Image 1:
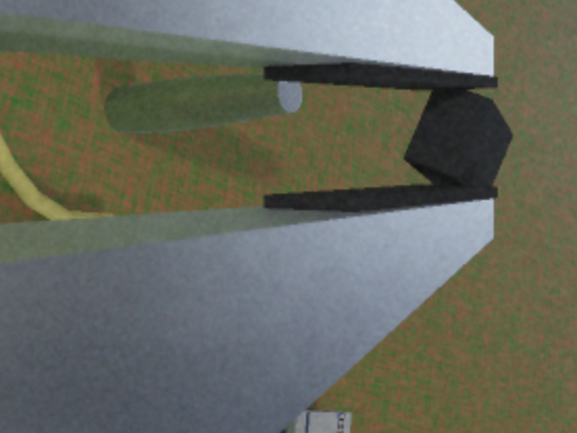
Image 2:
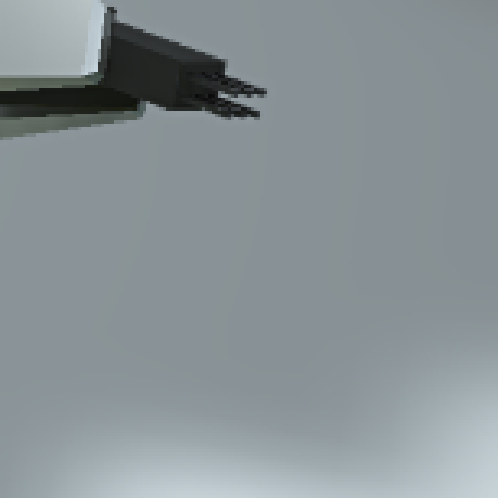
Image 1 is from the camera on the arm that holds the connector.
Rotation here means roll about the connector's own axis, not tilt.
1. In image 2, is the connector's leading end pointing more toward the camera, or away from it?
toward
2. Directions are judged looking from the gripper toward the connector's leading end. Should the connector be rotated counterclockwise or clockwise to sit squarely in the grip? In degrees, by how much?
counterclockwise, 21°
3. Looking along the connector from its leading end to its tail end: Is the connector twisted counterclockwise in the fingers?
yes
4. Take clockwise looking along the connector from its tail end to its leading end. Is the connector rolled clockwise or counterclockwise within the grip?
clockwise
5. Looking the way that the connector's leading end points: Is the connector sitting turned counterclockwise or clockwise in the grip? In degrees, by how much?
clockwise, 21°
